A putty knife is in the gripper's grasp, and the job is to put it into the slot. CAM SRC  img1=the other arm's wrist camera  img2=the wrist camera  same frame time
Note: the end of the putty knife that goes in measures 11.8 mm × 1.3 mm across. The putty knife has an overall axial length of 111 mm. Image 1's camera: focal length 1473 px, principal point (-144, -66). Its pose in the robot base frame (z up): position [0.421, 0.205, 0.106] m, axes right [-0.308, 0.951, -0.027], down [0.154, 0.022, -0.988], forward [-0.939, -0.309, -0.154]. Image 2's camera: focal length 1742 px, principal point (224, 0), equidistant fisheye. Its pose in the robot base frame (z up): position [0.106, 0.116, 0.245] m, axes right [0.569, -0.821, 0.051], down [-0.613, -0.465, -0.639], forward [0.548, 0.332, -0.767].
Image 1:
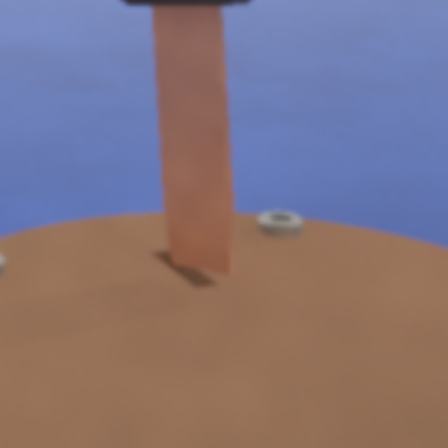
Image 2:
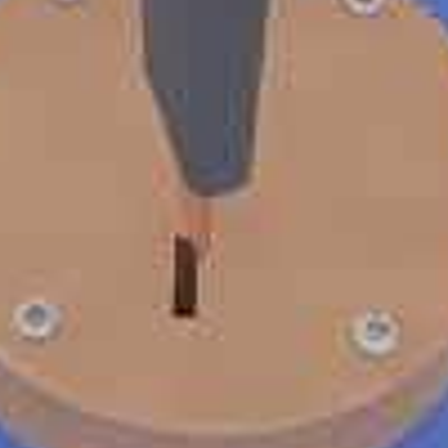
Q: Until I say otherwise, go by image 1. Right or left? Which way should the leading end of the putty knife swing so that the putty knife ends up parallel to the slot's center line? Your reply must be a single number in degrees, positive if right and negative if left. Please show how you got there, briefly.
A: Leading end at (201, 269)
30 mm back along its center line: (189, 53)
If it were straight, that would be at (203, 58)
The difference has a component of 14.8 px left
At about 7.47 px/mm, that's 14.8 / 7.47 = 2.0 mm
Its top leans asin(2.0 / 30) = 4° that way, so its leading end points right
Final answer: -4
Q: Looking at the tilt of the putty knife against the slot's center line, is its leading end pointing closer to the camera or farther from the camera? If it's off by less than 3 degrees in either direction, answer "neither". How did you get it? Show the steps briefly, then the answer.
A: If it were straight, the putty knife would be seen about 69° from end-on
It's seen about 78° from end-on
Its top leans 78 - 69 = 9° farther from the camera, so its leading end points closer to the camera
Final answer: closer
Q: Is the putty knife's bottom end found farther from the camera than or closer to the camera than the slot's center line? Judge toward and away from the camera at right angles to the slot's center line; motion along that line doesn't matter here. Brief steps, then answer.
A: Image 1: leading end at (201, 269), slot at (183, 268)
Image 2: leading end at (192, 231), slot at (185, 276)
Let g be the gap along the axis, d the offset away from image 1's camera, and s the offset to the right in image 1
s ≈ 2.5 mm
In image 1 it looks 0.0 mm out along the axis: 0.93 g + 0.37 d = 0.0
In image 2 it looks 6.7 mm out along the axis: 0.51 g - 0.77 d + 0.39 s = 6.7
Solving: g = 2.3 mm, d = -5.9 mm
Final answer: closer
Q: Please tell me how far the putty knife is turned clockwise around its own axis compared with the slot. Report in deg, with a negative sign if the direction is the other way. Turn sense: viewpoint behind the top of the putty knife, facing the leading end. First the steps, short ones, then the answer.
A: Across its leading end, its midline runs from (173, 263) to (231, 274)
Matched to the slot, that would run from (184, 262) to (220, 276)
So it's rolled about 20° counterclockwise
Final answer: -20
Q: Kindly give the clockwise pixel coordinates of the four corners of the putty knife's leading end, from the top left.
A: (172, 264), (175, 263), (233, 274), (229, 274)
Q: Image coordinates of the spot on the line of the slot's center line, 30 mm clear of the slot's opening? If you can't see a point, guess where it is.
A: (185, 64)
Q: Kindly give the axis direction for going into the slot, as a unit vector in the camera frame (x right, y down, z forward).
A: [0.03, 0.99, 0.15]
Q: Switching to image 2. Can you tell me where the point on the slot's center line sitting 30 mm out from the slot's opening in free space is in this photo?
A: (193, 161)
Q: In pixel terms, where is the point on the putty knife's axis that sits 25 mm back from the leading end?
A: (194, 160)
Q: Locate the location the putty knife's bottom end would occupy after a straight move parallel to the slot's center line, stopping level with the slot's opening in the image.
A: (191, 239)
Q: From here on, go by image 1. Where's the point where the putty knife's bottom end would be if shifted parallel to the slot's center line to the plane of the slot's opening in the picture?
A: (201, 285)
